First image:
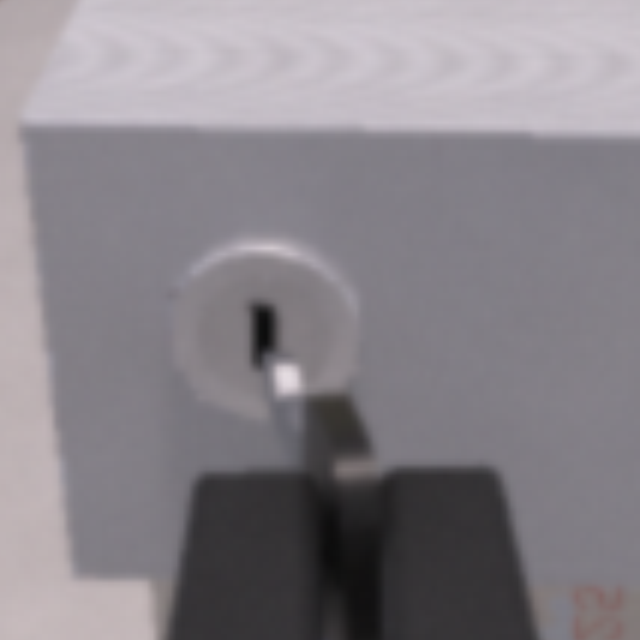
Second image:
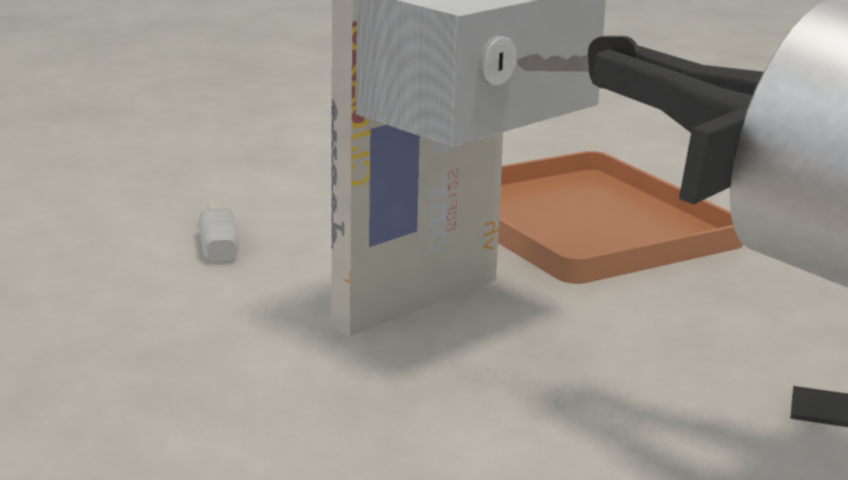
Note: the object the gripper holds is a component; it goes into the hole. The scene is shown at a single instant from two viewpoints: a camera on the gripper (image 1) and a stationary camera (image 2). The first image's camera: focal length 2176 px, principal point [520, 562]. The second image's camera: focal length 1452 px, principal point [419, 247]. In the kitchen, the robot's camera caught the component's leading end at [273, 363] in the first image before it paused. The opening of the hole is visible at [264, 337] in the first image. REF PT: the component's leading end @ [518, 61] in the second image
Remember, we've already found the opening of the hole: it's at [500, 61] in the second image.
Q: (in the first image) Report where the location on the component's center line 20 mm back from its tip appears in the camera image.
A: [306, 444]
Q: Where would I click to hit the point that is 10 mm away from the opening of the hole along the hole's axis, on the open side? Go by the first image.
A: [253, 390]
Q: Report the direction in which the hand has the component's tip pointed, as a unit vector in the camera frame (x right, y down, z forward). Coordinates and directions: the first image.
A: [-0.23, -0.40, 0.88]
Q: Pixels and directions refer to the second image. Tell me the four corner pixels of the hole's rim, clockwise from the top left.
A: [498, 52], [503, 51], [502, 70], [498, 71]
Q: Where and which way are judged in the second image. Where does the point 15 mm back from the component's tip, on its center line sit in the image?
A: [555, 61]
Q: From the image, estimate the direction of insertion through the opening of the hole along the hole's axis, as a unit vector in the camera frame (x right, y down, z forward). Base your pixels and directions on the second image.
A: [-0.70, -0.29, 0.66]
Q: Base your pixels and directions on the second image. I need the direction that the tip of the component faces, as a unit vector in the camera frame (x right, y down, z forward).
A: [-0.84, -0.07, 0.54]
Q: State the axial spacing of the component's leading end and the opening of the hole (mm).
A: 7.2 mm
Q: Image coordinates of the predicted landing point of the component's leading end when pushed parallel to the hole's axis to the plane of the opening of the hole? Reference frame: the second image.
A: [503, 57]
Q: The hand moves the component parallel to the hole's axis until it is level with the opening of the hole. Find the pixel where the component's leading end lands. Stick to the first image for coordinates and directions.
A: [280, 325]
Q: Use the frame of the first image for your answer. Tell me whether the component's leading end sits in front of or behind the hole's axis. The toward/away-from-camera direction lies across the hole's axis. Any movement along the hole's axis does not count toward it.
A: in front
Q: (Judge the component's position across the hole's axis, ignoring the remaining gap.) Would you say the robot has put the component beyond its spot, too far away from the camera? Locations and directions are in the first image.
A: No
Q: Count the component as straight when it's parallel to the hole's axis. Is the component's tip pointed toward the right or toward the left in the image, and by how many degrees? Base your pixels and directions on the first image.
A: Toward the left, 11.1°
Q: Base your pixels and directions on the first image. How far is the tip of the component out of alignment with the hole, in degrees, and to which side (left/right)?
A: 11.1 degrees, left
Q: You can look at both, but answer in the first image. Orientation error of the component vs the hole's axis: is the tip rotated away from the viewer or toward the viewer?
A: away
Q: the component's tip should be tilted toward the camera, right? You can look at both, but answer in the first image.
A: yes
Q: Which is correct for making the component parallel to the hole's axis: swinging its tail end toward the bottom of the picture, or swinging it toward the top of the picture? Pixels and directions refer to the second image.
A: down
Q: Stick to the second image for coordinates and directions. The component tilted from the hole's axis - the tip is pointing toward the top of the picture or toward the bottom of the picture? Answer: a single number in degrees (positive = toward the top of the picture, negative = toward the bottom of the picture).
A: -12.8
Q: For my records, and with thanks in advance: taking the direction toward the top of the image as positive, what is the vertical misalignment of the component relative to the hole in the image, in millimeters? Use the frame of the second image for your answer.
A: +1.6 mm
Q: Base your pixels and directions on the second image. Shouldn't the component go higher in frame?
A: No
